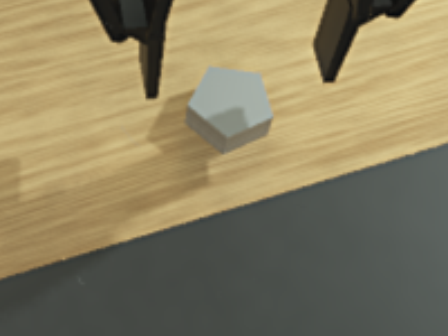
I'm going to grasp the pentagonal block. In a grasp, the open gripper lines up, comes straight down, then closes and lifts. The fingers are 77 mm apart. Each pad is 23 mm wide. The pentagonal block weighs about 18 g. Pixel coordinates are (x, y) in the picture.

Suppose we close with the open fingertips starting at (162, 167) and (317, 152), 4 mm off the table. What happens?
It slips out as the fingers close.
